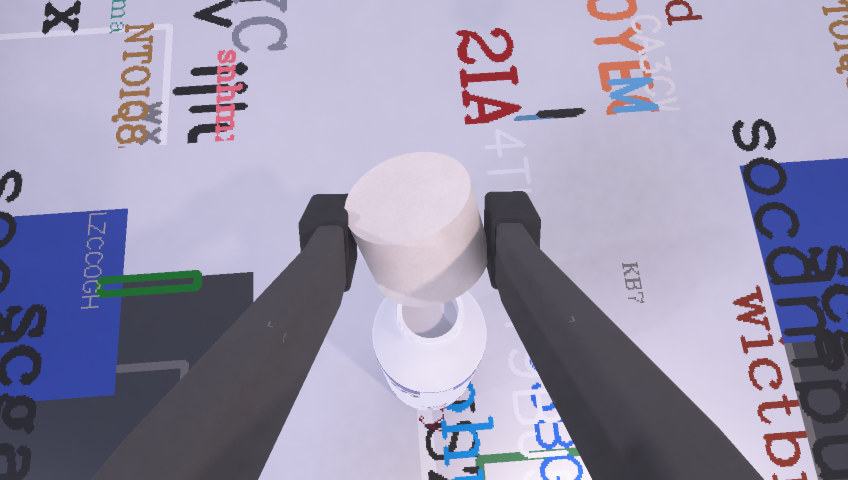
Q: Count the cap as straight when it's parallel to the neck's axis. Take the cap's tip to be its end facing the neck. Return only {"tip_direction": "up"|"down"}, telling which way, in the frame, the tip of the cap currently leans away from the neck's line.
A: {"tip_direction": "down"}
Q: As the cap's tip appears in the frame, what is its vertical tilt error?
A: Tip tilted down
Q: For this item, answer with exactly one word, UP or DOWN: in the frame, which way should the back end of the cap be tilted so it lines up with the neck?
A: DOWN
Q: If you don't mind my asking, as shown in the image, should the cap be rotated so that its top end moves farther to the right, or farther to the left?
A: Its top end should move 15° farther to the right.
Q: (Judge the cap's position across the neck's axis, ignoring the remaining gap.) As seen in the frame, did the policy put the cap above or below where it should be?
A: Above
